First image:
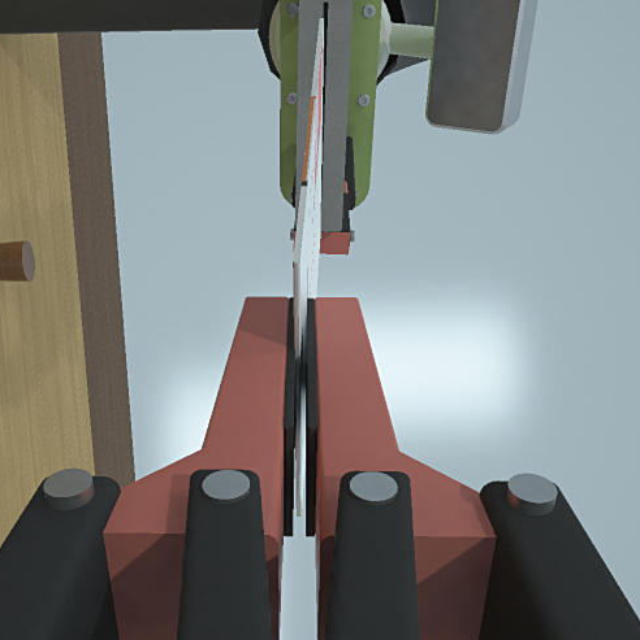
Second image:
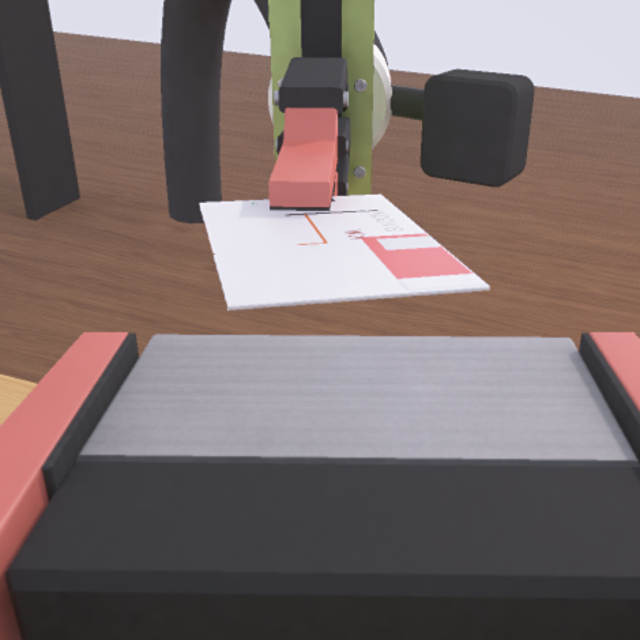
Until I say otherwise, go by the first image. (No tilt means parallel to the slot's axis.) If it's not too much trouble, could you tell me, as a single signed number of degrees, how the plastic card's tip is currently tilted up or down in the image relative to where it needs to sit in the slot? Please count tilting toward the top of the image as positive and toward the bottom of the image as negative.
+15°

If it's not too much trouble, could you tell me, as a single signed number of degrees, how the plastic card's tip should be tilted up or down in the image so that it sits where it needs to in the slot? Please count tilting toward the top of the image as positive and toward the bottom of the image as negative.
-15°

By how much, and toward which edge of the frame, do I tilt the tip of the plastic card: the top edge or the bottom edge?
15° toward the bottom edge
